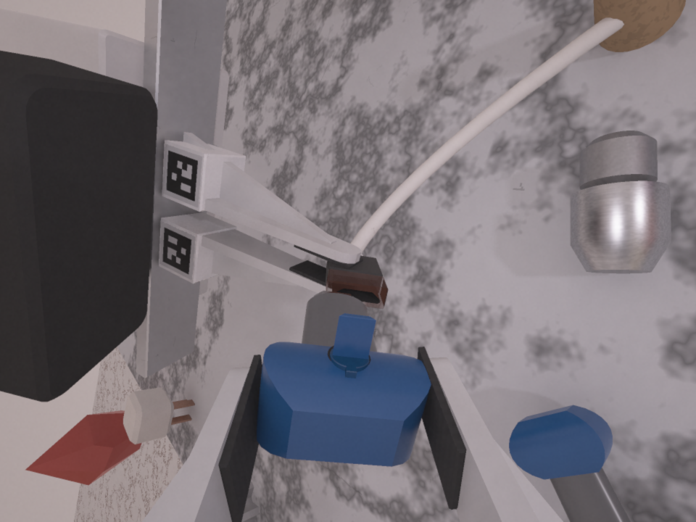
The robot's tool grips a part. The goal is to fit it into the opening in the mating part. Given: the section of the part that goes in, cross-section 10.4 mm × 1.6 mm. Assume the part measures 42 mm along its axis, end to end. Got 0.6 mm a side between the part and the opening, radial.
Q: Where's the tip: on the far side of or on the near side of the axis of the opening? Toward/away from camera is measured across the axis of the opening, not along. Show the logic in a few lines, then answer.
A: Tip at [336, 295], opening at [357, 295]
Gap along the axis ≈ 1.9 mm
Pushed straight in, it lands at [336, 291]
Its miss has a component of 6.3 px to the near side
Scale that way ≈ 3.81 px/mm
Offset = 6.3 / 3.81 = 1.7 mm
Answer: near side
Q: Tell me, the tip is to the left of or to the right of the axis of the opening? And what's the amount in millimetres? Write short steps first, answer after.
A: Tip at [336, 295], opening at [357, 295]
Gap along the axis ≈ 1.9 mm
Pushed straight in, it lands at [336, 291]
Its miss has a component of 20.1 px left
Scale that way ≈ 4.2 px/mm
Offset = 20.1 / 4.2 = 4.8 mm
Answer: left, 4.8 mm
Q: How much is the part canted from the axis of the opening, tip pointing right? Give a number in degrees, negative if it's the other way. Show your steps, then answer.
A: Tip at [336, 295]
30 mm back along its center line: [341, 376]
If it were straight, that would be at [340, 380]
The difference has a component of 0.7 px right
At about 6.62 px/mm, that's 0.7 / 6.62 = 0.1 mm
Its rear end leans asin(0.1 / 30) = 0° that way
Answer: 0
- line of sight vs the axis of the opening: 26°
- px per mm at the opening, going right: 4.2
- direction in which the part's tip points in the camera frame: [-0.06, -0.32, 0.95]
